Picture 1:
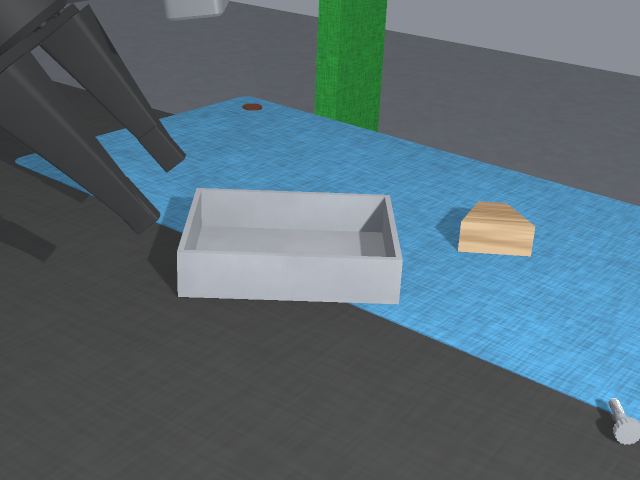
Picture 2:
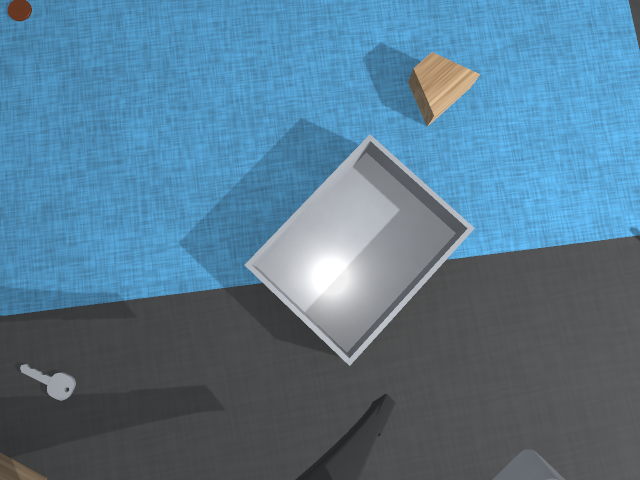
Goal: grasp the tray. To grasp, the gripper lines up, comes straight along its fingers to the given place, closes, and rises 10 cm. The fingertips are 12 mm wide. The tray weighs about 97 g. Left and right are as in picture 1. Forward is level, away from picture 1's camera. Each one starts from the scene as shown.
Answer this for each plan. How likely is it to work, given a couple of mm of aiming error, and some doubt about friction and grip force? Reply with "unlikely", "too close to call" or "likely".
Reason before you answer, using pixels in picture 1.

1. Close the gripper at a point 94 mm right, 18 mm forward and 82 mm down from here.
Open fingertips: (328, 348) and (328, 282)
Their height above the table: 17 mm
Way in: a finger hits the tray at (296, 256).
Answer: unlikely

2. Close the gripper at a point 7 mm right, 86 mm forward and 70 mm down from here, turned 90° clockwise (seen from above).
Open fingertips: (137, 239) and (258, 245)
Their height above the table: 29 mm
Way in: clear.
The fingers overlap it by 8 mm from their tips.
Width at the pads: 4 mm
Once gripped, the pads press on it head-on.
Weight: about 97 g
Center of mass: (290, 249)
The pads can hold that.
Answer: likely

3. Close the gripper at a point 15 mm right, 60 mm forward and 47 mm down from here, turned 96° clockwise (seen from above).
Open fingertips: (142, 221) and (268, 232)
Their height above the table: 52 mm
Way in: clear.
Between the pads: nothing. They close 25 mm to the side of it.
Answer: unlikely

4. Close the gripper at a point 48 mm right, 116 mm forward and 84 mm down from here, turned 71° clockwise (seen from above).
Open fingertips: (205, 249) and (316, 238)
Their height above the table: 16 mm
Way in: a finger hits the tray at (194, 215).
Answer: unlikely

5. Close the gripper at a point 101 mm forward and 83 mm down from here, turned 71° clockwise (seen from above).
Open fingertips: (130, 255) and (247, 244)
Their height above the table: 16 mm
Way in: clear.
The fingers overlap it by 26 mm from their tips.
Width at the pads: 11 mm
Once gripped, the pads press on it head-on.
Weight: about 97 g
Center of mass: (290, 249)
The pads can hold that.
Answer: likely

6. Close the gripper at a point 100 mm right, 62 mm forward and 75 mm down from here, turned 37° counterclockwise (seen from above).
Open fingertips: (300, 247) and (377, 295)
Their height above the table: 24 mm
Way in: clear.
The fingers overlap it by 15 mm from their tips.
Width at the pads: 18 mm
Once gripped, the pads press on it head-on.
Weight: about 97 g
Center of mass: (290, 249)
The pads can hold that.
Answer: likely

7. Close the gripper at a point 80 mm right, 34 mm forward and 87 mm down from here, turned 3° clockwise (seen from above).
Open fingertips: (299, 339) and (310, 277)
Their height above the table: 12 mm
Way in: clear.
The fingers overlap it by 30 mm from their tips.
Width at the pads: 3 mm
Once gripped, the pads press on it head-on.
Weight: about 97 g
Center of mass: (290, 249)
The pads can hold that.
Answer: likely

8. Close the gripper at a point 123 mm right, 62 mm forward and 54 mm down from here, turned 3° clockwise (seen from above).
Open fingertips: (373, 270) and (375, 217)
Their height above the table: 45 mm
Way in: clear.
Between the pads: nothing. They close 13 mm short of it.
Answer: unlikely
